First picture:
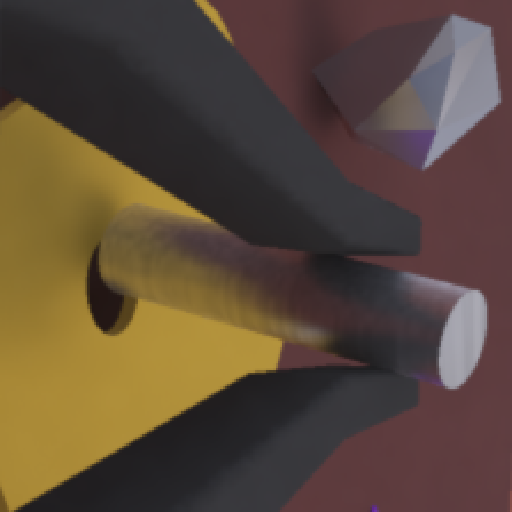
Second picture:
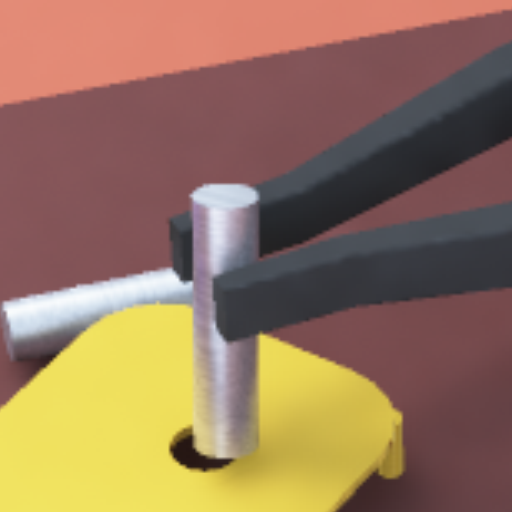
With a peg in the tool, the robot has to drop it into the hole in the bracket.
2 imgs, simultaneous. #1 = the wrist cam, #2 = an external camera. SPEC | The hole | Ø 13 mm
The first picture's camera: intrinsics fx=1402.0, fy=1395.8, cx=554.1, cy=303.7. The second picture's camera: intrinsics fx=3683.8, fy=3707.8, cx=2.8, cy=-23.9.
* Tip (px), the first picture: [130, 248]
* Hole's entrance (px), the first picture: [113, 285]
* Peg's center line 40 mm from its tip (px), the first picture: [403, 322]
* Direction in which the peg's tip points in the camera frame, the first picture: [-0.91, -0.23, 0.35]
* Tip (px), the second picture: [226, 443]
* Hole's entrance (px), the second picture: [205, 447]
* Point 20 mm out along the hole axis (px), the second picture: [200, 362]
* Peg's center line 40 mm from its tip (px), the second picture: [225, 238]
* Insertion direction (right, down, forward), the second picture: [0.08, 0.83, 0.56]
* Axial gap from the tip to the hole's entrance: 3.6 mm
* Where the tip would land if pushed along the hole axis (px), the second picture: [227, 459]
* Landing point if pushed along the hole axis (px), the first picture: [105, 248]

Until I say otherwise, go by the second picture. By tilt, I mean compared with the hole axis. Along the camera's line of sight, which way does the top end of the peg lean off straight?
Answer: Away from the camera

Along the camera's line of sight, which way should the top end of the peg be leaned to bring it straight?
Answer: Toward the camera

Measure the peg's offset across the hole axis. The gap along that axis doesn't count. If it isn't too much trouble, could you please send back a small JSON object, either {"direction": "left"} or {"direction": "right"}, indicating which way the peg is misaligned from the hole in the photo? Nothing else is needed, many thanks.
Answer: {"direction": "right"}

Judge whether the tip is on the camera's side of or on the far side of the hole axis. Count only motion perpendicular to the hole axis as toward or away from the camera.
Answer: Camera's side

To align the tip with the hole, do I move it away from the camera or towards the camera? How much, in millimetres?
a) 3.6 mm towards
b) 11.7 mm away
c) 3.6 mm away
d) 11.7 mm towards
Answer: c

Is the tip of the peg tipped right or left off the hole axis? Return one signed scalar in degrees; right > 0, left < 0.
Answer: -3

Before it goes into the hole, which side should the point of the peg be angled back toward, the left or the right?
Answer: It should be angled back toward the right.

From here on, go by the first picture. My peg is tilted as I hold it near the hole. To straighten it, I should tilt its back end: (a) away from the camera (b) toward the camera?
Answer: a

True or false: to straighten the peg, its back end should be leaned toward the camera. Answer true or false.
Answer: false
